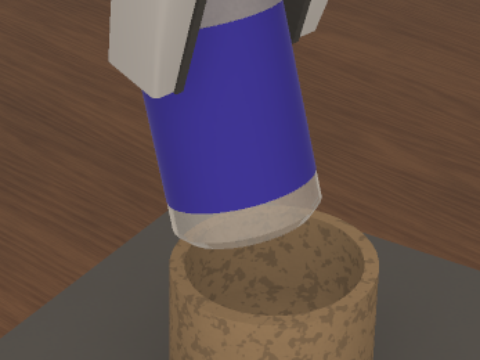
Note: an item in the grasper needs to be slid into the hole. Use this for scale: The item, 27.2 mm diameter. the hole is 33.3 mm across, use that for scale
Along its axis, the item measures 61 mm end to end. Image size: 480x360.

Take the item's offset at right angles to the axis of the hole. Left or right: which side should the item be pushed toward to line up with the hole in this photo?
right
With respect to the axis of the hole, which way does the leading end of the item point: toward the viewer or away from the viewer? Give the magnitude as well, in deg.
11.4° toward
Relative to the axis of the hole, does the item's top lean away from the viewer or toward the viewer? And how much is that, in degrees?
11.4° away
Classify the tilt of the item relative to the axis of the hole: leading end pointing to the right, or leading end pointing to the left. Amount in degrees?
12.6° right
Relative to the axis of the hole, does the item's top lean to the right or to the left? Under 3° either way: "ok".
left
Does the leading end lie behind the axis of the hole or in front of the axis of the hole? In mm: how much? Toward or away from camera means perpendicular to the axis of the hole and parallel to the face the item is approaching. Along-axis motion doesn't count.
2 mm in front
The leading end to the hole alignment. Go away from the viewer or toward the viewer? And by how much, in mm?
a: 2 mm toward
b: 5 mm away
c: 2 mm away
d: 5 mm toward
c
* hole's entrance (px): [275, 260]
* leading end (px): [249, 221]
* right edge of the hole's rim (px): [364, 261]
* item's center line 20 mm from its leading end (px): [227, 116]
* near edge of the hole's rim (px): [274, 315]
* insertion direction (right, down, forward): [-0.06, 0.94, 0.35]
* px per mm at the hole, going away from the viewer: 3.1
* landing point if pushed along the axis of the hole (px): [248, 267]
